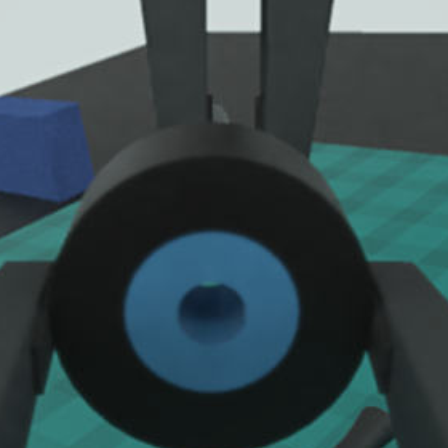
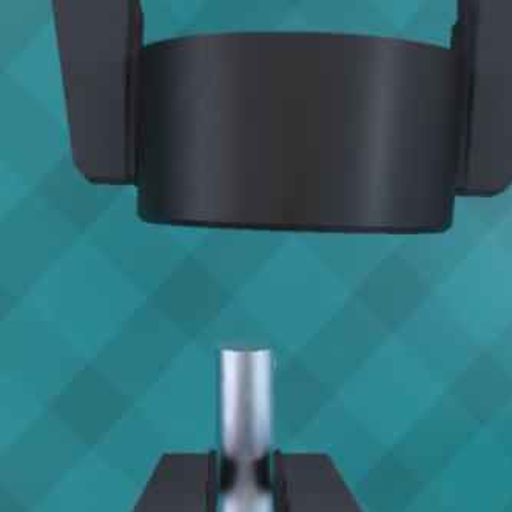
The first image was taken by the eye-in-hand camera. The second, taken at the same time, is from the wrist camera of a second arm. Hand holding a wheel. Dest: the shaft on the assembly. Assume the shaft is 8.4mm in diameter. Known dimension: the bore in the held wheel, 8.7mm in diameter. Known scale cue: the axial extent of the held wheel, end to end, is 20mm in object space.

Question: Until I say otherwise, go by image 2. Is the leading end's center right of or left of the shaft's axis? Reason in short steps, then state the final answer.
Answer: Leading end at (293, 226), shaft at (245, 345)
Gap along the axis ≈ 17.0 mm
Pushed straight on, it lands at (290, 353)
Its miss has a component of 45.1 px right
Scale that way ≈ 7.19 px/mm
Offset = 45.1 / 7.19 = 6.3 mm
=> right
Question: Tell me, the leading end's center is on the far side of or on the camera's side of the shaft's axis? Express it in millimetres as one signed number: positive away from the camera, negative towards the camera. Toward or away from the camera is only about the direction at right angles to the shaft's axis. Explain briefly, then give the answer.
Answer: Image 2: leading end at (293, 226), shaft at (245, 345)
Image 1: leading end at (209, 258), shaft at (241, 256)
Let g be the gap along the axis, d the offset away from image 2's camera, and s the offset to the right in image 2
s ≈ 6.3 mm
In image 2 it looks 15.6 mm out along the axis: 0.98 g + 0.19 d = 15.6
In image 1 it looks -0.8 mm out along the axis: 0.33 g + 0.91 d - 0.26 s = -0.8
Solving: g = 16.9 mm, d = -5.2 mm
=> -5.2
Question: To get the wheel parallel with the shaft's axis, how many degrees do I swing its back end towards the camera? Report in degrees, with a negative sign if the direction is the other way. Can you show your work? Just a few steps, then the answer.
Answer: If it were straight, the wheel would be seen about 86° from end-on
It's seen about 88° from end-on
Its back end leans 88 - 86 = 2° away from the camera, so its leading end points towards the camera
=> +2
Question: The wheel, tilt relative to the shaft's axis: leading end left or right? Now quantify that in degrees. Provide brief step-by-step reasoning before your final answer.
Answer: Leading end at (293, 226)
20 mm back along its center line: (300, 62)
If it were straight, that would be at (296, 61)
The difference has a component of 4.4 px right
At about 8.02 px/mm, that's 4.4 / 8.02 = 0.5 mm
Its back end leans asin(0.5 / 20) = 1° that way, so its leading end points left
=> left, 1 degree
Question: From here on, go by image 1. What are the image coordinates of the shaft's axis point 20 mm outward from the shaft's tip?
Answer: (252, 300)
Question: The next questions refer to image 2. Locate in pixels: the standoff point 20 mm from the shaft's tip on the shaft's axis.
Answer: (246, 200)
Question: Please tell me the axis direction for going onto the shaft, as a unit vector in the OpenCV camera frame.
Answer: [0.00, 0.96, 0.28]
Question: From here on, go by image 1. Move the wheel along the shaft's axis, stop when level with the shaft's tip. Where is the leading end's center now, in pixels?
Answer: (205, 224)
